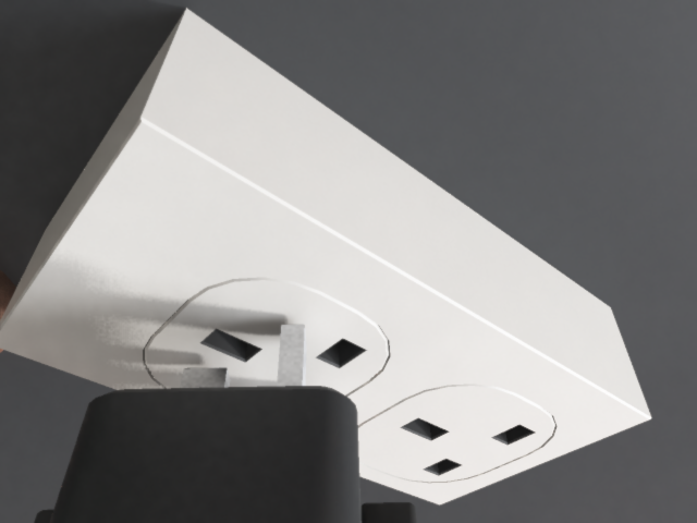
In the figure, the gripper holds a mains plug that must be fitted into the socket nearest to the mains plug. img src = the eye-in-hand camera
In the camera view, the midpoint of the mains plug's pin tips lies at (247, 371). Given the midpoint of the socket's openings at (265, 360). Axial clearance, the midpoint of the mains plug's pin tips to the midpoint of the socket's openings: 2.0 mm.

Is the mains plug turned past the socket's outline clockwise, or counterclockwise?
counterclockwise
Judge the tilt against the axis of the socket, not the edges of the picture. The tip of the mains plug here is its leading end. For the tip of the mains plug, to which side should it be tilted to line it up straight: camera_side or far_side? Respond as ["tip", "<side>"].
["tip", "camera_side"]
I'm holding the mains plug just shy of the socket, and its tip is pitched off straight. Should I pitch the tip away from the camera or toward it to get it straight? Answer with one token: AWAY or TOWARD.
TOWARD
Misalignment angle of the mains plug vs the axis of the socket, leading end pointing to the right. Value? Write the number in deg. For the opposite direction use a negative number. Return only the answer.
-1
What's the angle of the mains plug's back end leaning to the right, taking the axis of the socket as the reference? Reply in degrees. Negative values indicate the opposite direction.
1
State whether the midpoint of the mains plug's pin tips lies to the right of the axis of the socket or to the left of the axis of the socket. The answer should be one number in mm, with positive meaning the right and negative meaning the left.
-3.0
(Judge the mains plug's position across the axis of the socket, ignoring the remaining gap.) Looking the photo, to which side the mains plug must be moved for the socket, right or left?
Right
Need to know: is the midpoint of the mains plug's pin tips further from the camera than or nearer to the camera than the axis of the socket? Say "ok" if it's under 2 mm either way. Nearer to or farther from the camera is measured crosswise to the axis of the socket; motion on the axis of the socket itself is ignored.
ok
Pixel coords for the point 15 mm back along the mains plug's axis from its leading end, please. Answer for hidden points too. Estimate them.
(239, 445)
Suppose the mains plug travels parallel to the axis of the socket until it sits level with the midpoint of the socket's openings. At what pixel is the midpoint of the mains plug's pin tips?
(249, 362)
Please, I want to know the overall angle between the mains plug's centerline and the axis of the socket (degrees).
3
